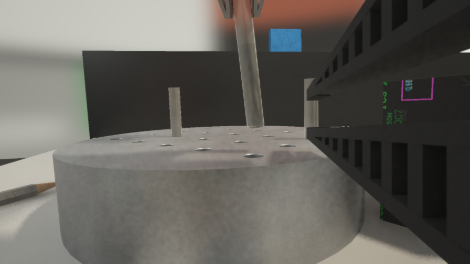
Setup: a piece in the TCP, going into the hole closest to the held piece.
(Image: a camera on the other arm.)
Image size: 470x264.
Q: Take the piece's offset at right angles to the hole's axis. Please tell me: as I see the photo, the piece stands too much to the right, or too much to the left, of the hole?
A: Too much to the right
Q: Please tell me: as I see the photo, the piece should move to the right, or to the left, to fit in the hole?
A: To the left
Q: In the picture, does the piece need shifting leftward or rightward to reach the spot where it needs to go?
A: It needs shifting leftward.
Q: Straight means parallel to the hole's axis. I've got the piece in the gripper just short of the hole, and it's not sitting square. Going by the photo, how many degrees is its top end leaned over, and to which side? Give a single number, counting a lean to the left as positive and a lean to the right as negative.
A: 5°
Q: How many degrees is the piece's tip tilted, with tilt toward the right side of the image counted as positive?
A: 5°
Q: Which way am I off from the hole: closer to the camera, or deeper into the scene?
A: Deeper into the scene.
